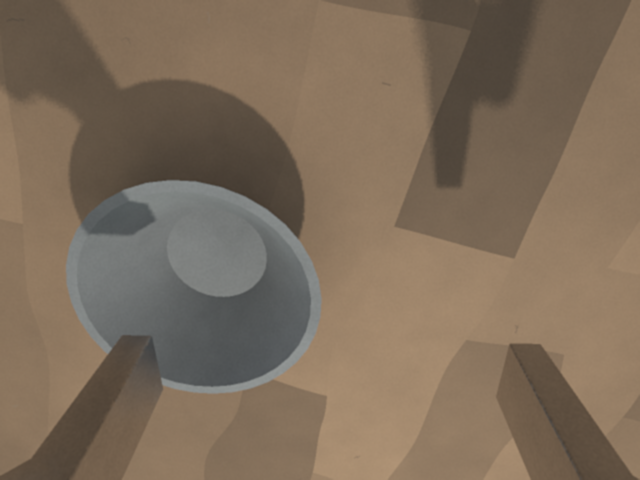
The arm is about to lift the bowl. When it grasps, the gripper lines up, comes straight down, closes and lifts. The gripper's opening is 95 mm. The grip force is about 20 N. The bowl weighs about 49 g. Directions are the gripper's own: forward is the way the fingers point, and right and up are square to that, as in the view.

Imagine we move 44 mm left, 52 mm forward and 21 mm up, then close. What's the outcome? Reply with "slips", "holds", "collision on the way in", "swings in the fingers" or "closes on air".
holds
